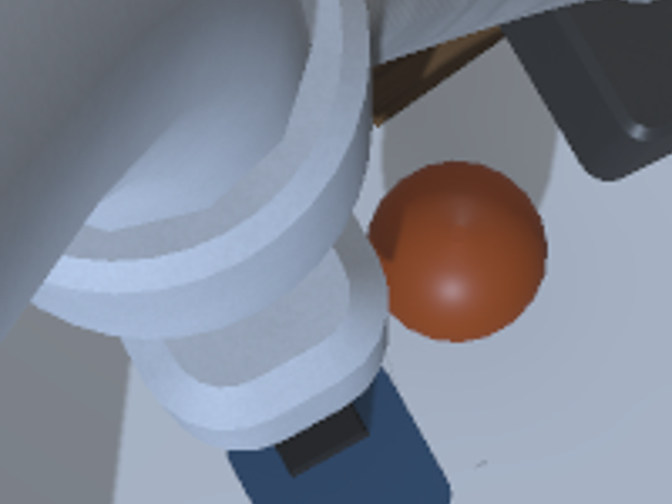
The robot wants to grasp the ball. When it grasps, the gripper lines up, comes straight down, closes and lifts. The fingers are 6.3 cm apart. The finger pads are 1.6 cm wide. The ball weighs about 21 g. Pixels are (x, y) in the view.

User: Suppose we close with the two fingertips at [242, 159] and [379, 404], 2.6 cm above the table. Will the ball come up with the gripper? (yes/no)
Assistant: no
